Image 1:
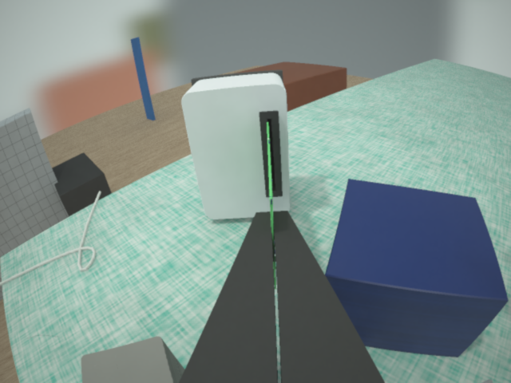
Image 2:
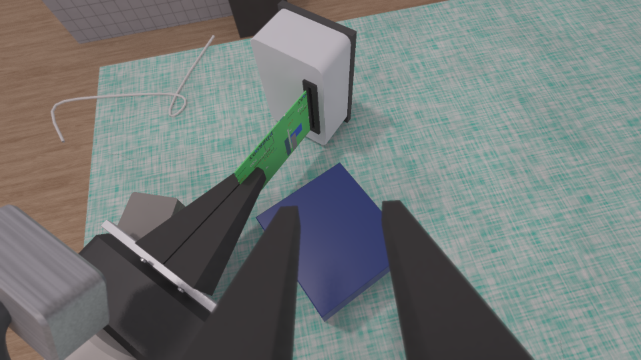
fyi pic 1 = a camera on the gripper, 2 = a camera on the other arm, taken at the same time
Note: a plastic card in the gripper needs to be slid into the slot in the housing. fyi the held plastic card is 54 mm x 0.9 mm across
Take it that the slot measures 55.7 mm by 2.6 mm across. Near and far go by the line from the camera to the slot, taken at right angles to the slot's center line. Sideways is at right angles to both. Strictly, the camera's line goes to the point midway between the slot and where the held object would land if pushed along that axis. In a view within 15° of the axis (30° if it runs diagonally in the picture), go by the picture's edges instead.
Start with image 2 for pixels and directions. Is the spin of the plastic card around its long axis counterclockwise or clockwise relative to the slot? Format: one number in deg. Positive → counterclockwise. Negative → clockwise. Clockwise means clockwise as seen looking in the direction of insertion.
0
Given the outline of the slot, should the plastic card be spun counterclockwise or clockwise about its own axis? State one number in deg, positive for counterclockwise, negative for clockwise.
0
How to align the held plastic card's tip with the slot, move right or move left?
right
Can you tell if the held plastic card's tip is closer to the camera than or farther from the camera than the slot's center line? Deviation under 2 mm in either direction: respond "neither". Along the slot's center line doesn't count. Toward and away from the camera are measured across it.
neither
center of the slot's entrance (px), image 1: [271, 157]
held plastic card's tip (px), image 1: [269, 159]
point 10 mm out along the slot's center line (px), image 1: [272, 164]
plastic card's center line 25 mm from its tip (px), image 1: [270, 178]
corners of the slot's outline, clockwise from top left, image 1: [267, 119], [271, 119], [275, 191], [272, 191]
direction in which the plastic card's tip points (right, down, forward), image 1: [0.02, -0.54, 0.84]
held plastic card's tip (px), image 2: [308, 112]
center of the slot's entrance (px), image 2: [311, 110]
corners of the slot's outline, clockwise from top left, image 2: [307, 87], [310, 88], [314, 129], [312, 128]
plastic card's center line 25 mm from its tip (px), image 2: [290, 132]
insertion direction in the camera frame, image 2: [0.55, -0.76, 0.34]
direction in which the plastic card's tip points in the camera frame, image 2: [0.56, -0.75, 0.35]
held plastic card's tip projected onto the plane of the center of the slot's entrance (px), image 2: [310, 109]
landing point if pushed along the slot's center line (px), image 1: [269, 157]
